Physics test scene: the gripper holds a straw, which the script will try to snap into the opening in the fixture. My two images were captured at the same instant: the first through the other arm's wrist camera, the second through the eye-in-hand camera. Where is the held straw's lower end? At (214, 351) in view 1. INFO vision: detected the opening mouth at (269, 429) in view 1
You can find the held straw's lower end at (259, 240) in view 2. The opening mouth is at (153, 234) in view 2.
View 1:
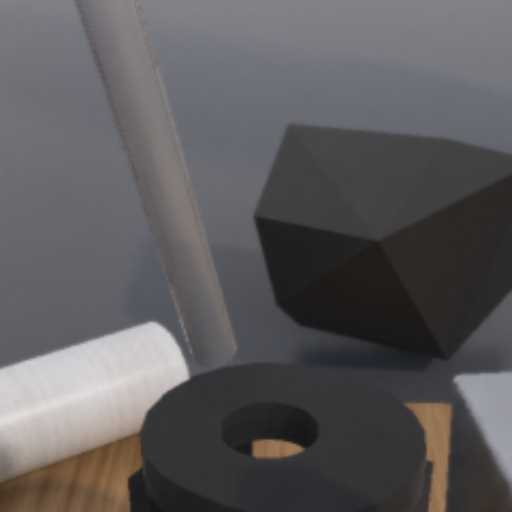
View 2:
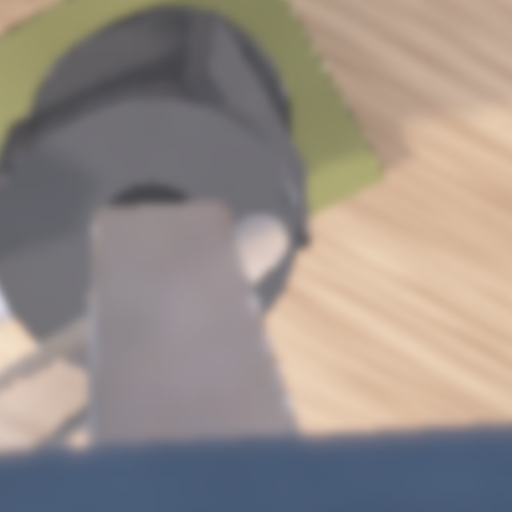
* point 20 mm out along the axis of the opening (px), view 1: (269, 258)
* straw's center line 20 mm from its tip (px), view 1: (170, 208)
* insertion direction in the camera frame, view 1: [0.02, 0.81, 0.59]
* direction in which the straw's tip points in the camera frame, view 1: [0.20, 0.62, 0.76]
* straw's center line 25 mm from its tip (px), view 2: (216, 273)
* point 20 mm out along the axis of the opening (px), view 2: (140, 321)
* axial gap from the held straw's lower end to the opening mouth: 5 mm
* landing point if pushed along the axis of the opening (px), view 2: (259, 221)
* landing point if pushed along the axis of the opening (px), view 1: (215, 388)
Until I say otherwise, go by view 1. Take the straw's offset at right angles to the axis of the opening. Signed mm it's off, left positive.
6 mm
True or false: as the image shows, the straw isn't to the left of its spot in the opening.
False
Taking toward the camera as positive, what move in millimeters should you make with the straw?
9 mm
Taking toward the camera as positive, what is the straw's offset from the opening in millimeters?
-9 mm
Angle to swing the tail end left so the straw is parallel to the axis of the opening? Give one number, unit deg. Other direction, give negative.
-11
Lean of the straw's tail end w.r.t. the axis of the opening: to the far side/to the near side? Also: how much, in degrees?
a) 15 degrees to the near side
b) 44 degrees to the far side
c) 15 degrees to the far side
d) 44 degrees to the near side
a
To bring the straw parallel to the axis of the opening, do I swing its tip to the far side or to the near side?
near side
